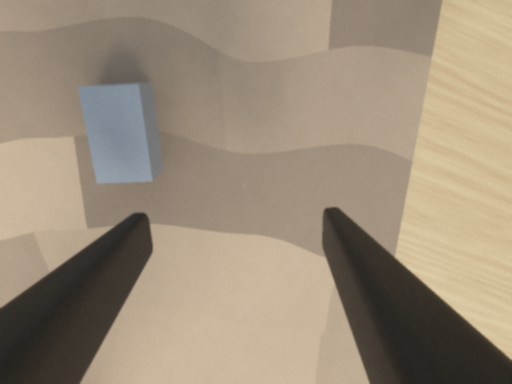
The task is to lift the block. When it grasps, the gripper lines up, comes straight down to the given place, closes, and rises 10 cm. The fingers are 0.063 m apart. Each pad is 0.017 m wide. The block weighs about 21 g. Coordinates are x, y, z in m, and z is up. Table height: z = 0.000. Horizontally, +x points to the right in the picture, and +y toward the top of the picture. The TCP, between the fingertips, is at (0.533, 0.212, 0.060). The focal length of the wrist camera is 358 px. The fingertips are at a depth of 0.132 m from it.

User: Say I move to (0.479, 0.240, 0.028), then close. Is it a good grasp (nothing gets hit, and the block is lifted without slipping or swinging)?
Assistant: No

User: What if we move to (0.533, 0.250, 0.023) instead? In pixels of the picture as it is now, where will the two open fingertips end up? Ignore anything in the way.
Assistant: (166, 114) and (313, 110)

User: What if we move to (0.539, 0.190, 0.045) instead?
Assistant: (180, 262) and (327, 258)

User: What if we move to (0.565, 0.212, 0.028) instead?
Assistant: (240, 201) and (381, 197)

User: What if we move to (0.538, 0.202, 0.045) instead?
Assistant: (175, 236) and (327, 232)
